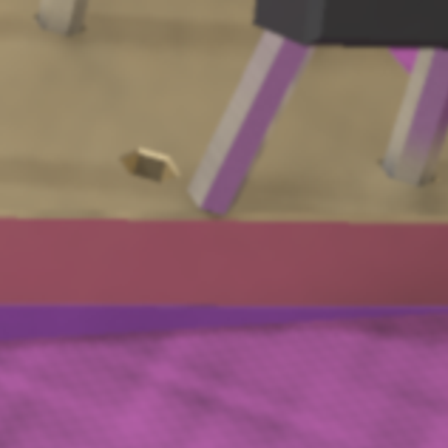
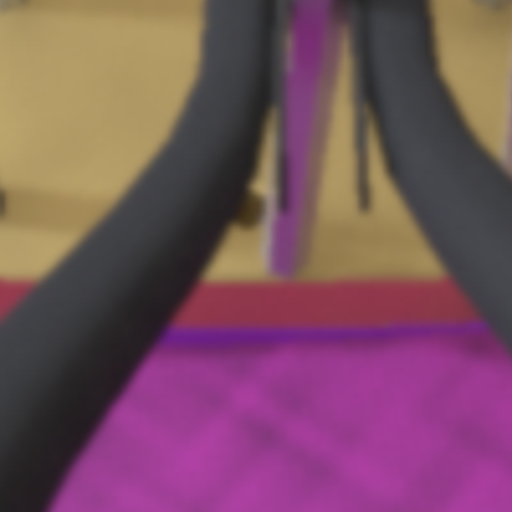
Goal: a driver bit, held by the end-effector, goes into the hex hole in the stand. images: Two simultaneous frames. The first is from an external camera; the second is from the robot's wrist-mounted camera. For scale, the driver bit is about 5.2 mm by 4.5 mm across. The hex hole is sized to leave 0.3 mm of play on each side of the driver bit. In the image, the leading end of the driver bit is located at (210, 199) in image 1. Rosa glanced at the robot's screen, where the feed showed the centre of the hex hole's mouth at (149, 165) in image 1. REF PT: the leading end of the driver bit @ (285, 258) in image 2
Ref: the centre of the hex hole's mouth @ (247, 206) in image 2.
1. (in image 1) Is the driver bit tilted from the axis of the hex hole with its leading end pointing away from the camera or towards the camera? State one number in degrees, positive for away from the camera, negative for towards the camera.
7
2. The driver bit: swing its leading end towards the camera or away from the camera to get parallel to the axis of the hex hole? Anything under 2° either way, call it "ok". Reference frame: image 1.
Towards
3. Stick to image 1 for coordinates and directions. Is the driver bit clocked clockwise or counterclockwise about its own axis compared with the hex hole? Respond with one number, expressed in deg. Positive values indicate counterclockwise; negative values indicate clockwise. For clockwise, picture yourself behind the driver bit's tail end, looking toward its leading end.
13
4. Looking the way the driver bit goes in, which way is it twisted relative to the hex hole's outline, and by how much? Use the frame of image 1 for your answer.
Counterclockwise, 13°
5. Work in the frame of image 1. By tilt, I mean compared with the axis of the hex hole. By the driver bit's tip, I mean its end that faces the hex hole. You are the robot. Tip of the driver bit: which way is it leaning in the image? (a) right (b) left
b
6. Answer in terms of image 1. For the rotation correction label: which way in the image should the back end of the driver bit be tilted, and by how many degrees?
Left, 8°
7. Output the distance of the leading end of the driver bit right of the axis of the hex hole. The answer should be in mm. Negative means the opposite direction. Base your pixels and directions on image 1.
7
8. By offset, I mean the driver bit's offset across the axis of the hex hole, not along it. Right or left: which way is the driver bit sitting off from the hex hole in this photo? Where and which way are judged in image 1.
right
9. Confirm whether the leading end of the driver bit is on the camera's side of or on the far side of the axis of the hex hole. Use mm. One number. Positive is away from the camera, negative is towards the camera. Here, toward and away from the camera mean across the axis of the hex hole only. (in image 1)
-4
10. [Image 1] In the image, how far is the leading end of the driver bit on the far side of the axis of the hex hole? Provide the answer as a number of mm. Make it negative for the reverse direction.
-4
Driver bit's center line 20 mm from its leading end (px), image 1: (284, 51)
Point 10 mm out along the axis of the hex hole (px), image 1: (171, 83)
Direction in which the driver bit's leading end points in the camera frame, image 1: [-0.22, 0.76, 0.61]
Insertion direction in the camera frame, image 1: [-0.12, 0.87, 0.48]
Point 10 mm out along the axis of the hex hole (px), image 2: (243, 156)
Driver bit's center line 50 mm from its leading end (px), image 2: (311, 48)
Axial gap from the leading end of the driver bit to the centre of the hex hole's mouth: 1 mm
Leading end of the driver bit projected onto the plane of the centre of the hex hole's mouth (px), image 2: (285, 261)
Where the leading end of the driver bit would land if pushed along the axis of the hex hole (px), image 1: (209, 203)
